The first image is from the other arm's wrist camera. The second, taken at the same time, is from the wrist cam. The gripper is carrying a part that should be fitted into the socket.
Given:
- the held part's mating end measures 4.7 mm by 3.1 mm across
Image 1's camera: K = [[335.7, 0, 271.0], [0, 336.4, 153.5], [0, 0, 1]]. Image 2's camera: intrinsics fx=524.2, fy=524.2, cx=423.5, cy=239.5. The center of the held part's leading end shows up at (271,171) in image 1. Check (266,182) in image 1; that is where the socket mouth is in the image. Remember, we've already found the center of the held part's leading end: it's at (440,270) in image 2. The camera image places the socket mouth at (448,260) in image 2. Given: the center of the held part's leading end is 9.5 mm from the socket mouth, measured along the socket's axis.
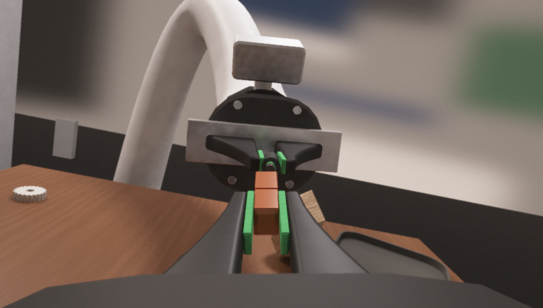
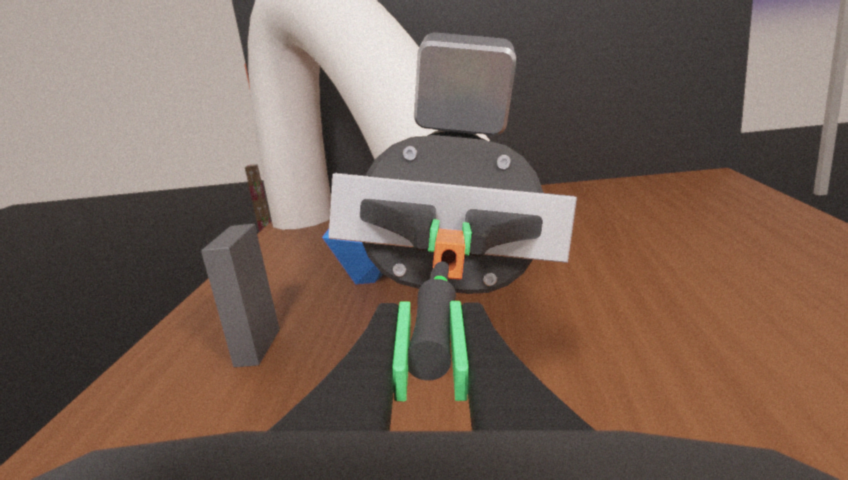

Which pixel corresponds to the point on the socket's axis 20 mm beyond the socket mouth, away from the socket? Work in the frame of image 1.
(266,159)
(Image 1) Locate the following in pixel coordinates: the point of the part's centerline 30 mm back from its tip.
(271,160)
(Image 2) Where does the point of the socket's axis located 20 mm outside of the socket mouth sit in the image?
(447,280)
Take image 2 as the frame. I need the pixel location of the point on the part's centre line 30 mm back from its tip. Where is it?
(428,357)
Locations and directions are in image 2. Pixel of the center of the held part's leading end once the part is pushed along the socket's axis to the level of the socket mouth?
(441,261)
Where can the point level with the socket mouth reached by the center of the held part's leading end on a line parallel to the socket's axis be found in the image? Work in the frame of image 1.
(271,183)
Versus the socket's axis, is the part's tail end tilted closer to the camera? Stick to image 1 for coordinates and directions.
No
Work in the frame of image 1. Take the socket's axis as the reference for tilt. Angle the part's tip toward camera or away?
away
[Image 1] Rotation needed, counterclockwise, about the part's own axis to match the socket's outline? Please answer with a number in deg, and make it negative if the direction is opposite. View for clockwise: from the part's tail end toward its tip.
22
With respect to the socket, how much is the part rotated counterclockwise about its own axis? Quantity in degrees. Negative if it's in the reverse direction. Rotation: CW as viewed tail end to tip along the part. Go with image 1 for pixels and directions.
-22
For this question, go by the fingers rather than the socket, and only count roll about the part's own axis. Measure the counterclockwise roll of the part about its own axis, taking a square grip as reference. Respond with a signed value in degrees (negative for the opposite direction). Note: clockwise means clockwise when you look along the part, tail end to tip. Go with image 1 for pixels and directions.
-27
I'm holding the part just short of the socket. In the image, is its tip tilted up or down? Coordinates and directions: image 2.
Up
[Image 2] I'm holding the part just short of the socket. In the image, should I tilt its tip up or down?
Down
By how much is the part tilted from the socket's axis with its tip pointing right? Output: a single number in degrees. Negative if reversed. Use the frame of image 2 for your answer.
2
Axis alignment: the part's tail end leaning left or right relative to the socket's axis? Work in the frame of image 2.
Left
